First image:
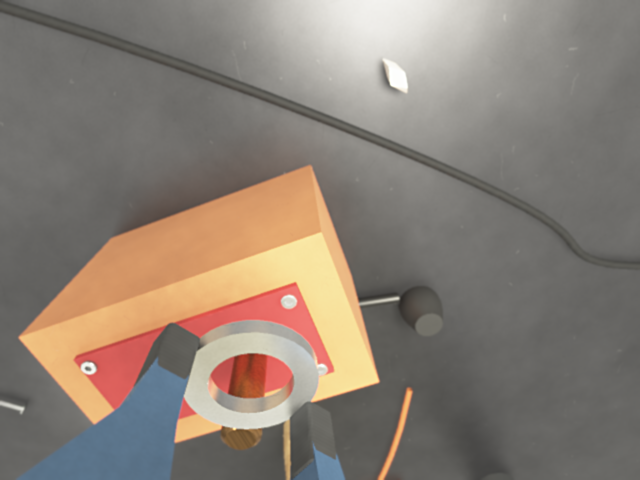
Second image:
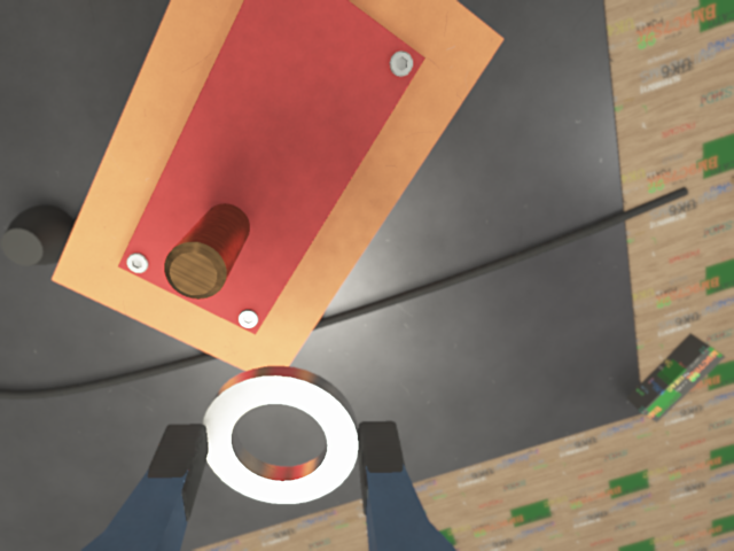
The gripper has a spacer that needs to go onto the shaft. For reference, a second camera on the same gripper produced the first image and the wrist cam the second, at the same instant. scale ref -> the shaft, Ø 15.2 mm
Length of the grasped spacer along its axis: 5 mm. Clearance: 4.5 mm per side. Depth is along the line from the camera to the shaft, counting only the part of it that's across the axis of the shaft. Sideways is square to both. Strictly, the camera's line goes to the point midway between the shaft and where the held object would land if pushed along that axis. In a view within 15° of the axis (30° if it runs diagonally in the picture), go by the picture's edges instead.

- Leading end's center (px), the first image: (252, 370)
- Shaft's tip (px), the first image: (240, 439)
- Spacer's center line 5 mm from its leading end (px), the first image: (251, 383)
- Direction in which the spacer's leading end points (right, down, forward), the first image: [-0.11, -0.51, 0.85]
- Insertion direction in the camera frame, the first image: [-0.04, -0.45, 0.89]
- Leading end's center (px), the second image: (282, 429)
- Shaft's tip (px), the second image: (193, 274)
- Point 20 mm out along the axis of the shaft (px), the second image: (169, 309)
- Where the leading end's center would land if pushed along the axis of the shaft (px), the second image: (286, 402)
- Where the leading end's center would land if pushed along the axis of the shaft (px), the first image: (255, 345)
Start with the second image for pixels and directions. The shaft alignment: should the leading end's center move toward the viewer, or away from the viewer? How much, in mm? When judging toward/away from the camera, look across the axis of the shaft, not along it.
29 mm toward
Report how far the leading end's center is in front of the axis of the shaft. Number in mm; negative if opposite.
-29
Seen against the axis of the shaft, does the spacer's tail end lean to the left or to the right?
Left
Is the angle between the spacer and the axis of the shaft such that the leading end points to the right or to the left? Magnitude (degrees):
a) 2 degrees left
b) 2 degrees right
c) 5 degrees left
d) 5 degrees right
d
